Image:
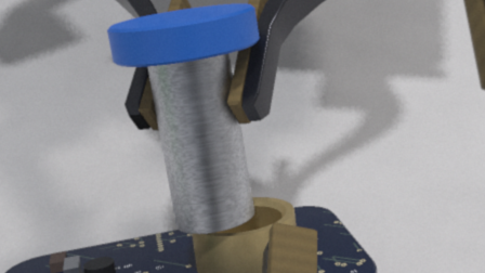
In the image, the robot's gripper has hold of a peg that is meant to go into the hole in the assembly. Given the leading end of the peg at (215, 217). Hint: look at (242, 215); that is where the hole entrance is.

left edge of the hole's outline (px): (203, 221)
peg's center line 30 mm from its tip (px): (189, 62)
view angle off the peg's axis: 70.6°
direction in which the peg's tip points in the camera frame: [0.14, 0.97, 0.18]
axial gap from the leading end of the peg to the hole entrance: 1.8 mm
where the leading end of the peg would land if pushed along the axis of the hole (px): (216, 227)
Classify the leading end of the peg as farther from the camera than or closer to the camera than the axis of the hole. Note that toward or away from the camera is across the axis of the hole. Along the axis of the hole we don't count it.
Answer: closer
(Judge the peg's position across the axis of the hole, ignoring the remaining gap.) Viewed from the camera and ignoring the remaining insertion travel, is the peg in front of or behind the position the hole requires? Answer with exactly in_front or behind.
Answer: in_front
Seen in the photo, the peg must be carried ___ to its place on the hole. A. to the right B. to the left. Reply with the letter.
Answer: A
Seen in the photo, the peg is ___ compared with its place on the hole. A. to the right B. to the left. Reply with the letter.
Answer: B
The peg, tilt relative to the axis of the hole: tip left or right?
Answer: right
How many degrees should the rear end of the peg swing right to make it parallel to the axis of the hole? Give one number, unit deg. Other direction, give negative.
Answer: 1.8
